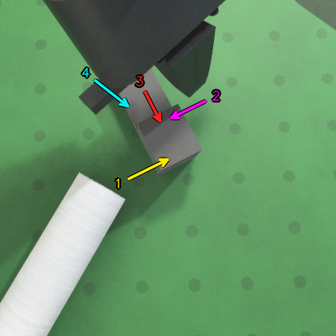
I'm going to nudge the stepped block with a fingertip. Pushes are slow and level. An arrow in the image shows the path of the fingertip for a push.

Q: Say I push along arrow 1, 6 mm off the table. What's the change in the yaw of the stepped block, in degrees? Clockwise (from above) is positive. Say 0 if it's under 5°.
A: -16
